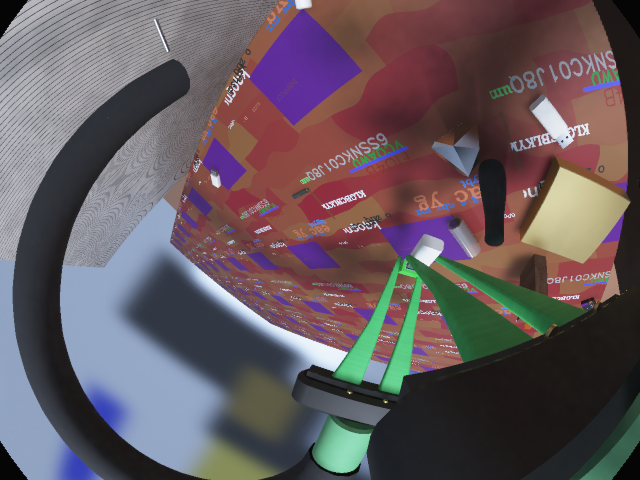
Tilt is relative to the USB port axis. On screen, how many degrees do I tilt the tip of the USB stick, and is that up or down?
18°, up

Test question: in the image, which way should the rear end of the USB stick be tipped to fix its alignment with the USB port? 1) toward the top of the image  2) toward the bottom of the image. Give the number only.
2

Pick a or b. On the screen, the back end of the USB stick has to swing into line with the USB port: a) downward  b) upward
a

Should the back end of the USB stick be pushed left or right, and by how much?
Left, 9°

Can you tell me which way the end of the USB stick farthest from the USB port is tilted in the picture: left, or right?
Right

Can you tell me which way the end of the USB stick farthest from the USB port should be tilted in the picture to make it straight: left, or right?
Left

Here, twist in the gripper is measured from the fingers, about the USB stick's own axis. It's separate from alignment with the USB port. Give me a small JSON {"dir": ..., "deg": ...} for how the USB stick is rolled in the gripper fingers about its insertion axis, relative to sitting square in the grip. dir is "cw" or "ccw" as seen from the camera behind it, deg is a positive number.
{"dir": "cw", "deg": 24}

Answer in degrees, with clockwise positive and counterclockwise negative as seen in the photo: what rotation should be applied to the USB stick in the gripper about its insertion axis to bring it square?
-24°

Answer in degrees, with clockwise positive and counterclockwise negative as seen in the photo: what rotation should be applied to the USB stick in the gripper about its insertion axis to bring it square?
-24°
